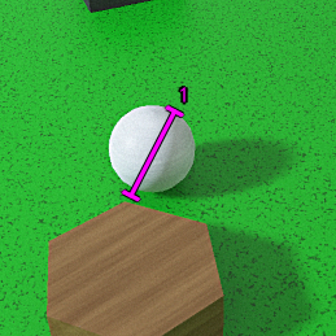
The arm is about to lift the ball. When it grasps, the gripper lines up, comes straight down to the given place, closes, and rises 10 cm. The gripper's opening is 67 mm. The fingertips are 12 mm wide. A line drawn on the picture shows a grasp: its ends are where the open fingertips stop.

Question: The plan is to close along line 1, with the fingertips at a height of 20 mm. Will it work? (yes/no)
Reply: yes
